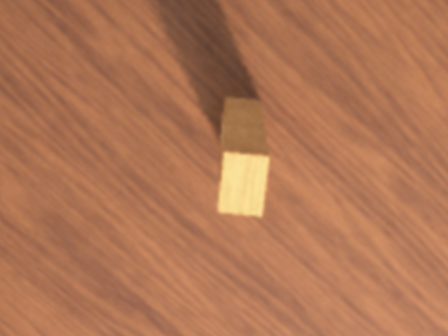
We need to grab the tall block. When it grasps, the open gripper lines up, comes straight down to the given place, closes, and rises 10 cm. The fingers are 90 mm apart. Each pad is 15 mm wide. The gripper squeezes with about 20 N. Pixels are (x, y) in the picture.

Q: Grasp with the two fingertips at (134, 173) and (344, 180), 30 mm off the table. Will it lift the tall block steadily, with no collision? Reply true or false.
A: true
